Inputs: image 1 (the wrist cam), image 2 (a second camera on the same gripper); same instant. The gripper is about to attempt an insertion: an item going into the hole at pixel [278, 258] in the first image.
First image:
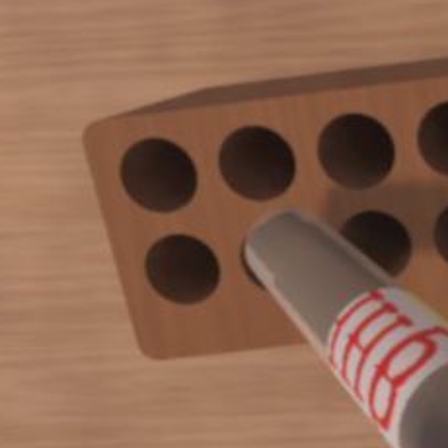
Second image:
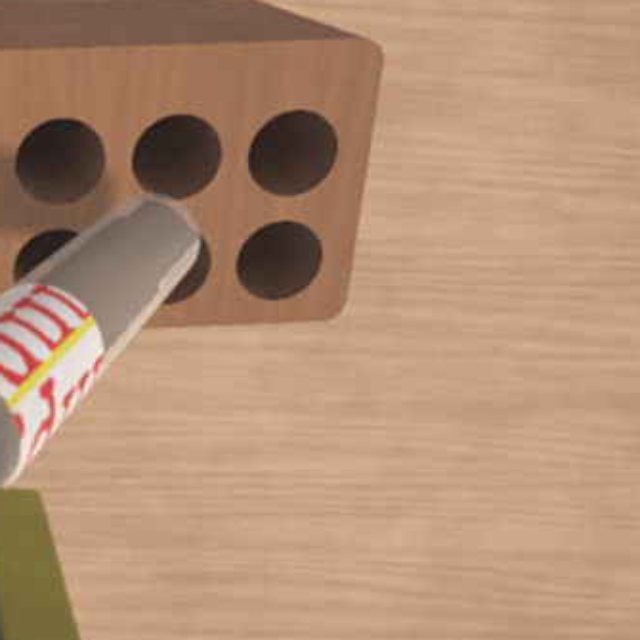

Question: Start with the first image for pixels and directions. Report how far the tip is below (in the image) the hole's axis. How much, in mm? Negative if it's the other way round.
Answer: -11
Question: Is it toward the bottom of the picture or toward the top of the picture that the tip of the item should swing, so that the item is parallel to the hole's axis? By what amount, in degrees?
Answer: 1° down
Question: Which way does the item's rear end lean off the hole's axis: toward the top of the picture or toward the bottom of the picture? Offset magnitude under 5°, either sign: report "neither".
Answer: neither
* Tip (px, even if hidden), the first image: (285, 243)
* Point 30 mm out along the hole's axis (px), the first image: (234, 302)
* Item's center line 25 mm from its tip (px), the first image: (318, 276)
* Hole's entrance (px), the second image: (176, 157)
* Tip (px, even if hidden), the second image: (153, 236)
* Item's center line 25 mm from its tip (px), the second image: (115, 273)
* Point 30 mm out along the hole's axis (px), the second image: (227, 205)
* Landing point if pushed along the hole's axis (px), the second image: (125, 201)
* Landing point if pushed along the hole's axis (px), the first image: (311, 218)
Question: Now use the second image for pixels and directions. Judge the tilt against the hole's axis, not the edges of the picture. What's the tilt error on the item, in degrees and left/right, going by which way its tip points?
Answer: 32° right
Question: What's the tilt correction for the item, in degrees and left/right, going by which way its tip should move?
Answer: 32° left
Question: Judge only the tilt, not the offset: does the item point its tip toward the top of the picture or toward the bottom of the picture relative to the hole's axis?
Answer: Down
